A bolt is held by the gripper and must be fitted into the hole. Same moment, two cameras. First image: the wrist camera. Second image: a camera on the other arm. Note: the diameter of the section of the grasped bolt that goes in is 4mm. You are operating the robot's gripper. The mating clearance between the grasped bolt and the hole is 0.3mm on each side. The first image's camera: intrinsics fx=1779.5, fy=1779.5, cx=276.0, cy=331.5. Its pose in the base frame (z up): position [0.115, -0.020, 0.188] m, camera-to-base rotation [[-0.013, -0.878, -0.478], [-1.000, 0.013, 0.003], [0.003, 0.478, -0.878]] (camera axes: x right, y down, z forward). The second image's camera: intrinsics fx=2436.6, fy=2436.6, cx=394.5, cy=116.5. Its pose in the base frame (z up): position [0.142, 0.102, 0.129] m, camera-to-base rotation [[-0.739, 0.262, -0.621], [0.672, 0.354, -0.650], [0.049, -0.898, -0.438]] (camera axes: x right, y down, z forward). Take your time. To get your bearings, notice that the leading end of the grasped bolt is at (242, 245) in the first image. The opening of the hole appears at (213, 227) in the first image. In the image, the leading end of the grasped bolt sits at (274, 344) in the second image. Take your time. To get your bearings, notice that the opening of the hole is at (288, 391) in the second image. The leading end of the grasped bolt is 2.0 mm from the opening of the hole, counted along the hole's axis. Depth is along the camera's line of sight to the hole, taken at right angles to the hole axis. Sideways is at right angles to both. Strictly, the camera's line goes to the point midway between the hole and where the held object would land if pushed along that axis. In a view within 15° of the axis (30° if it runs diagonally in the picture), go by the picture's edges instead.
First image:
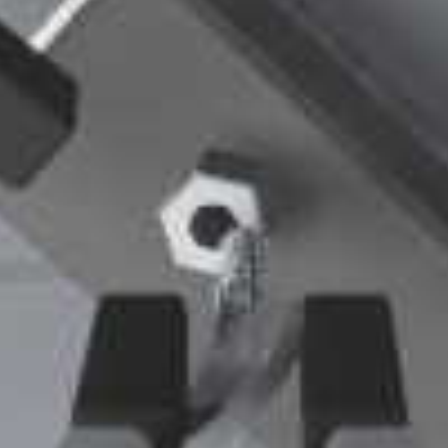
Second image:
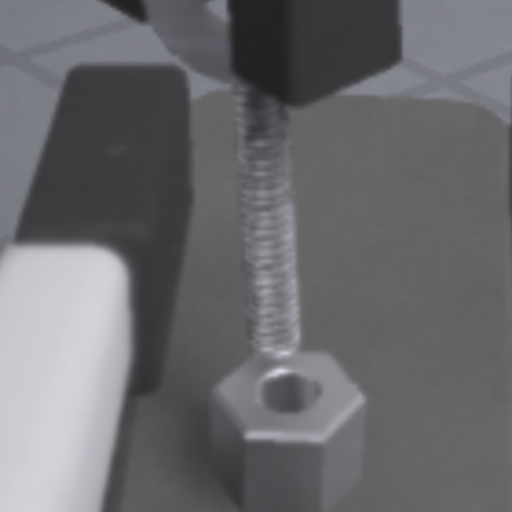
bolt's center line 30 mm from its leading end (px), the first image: (235, 375)
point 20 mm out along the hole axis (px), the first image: (182, 304)
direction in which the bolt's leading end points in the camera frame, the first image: [0.00, -0.39, 0.92]
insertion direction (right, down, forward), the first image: [0.10, -0.39, 0.92]
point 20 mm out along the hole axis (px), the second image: (294, 171)
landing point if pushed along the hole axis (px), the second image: (273, 365)
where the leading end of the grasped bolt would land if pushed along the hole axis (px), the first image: (244, 238)
